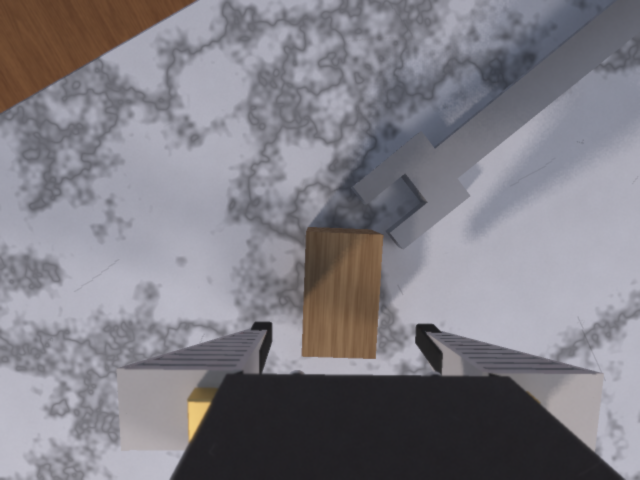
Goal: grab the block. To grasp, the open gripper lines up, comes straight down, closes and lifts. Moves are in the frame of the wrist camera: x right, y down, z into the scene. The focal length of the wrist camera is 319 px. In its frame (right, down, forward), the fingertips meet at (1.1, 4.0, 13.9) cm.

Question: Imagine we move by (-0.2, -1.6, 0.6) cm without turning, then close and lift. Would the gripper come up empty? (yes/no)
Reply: no
